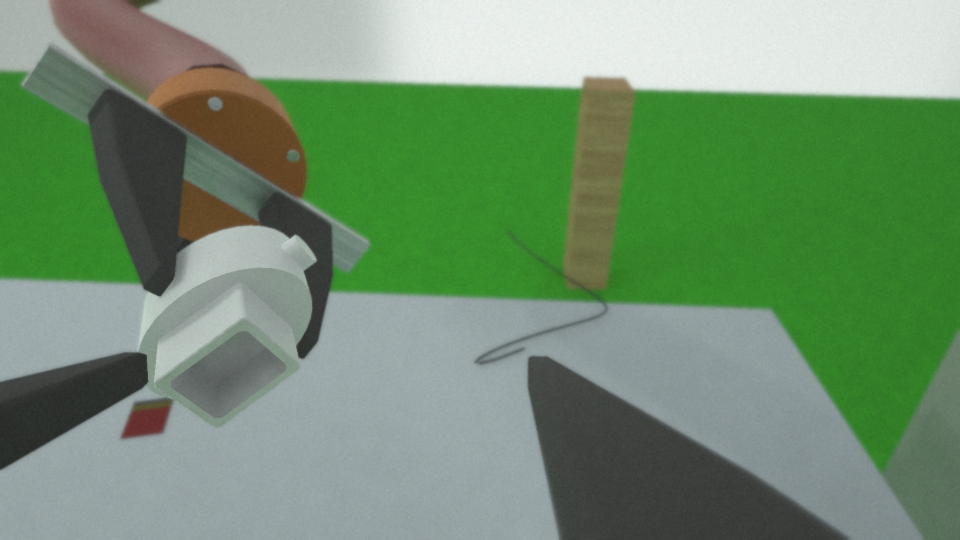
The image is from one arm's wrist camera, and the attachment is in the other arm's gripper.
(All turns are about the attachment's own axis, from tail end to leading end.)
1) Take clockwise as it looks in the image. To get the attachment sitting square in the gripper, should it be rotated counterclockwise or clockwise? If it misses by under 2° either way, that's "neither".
Counterclockwise
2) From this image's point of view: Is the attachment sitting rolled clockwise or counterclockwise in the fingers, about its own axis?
Clockwise
